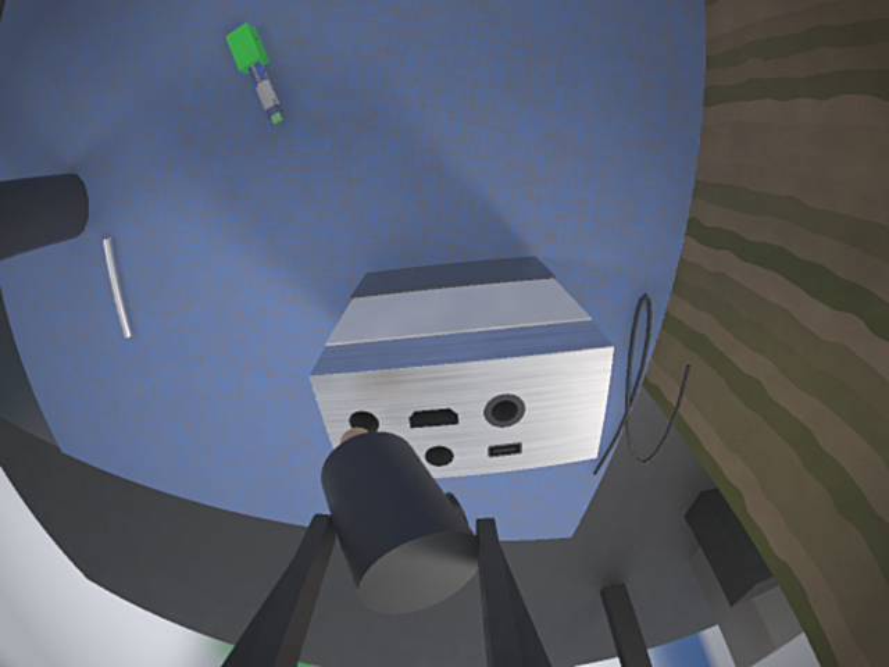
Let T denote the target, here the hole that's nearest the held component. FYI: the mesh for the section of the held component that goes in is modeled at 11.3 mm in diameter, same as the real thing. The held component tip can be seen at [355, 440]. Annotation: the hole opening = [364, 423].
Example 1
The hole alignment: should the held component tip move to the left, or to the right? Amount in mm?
1.5 mm right
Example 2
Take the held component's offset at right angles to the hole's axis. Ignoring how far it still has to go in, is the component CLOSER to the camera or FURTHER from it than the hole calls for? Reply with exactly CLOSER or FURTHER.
CLOSER
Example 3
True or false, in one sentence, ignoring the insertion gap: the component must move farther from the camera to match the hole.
True, it must move farther from the camera.
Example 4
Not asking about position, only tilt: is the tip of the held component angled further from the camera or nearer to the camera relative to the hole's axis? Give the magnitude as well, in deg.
13 degrees further
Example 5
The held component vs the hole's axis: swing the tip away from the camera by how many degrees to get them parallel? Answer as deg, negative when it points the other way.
-13
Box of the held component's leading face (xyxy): [340, 427, 370, 453]
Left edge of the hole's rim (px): [349, 418]
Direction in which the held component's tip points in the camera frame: [-0.44, -0.30, 0.85]
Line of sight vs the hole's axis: 40 degrees
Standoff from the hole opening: 16.5 mm
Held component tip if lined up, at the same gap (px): [356, 451]
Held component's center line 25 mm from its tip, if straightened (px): [341, 494]
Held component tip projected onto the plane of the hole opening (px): [362, 412]
